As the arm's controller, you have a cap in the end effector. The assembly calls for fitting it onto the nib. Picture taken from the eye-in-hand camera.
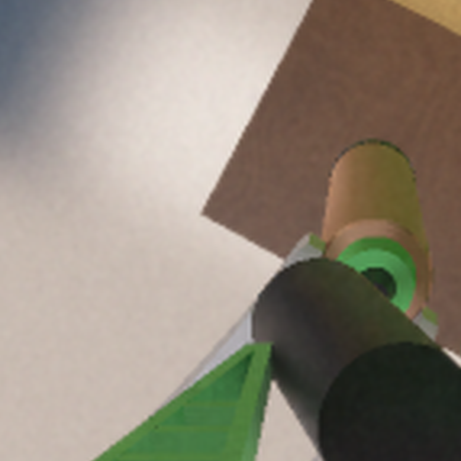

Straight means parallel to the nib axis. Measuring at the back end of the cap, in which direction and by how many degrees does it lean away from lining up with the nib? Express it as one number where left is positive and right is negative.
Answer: -14°
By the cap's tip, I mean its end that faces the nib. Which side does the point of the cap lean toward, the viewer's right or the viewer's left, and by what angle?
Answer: The viewer's left, 14°
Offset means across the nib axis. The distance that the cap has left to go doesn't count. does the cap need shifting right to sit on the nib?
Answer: yes
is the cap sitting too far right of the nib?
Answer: no
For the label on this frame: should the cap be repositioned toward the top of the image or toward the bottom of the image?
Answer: Bottom
